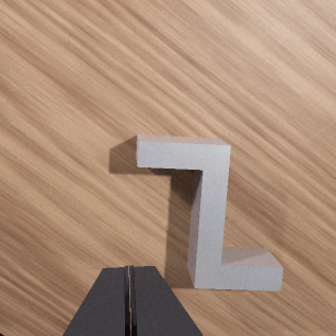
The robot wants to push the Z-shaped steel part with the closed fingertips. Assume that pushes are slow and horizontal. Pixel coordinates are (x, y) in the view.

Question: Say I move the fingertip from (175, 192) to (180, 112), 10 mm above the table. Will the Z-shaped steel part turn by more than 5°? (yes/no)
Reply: yes
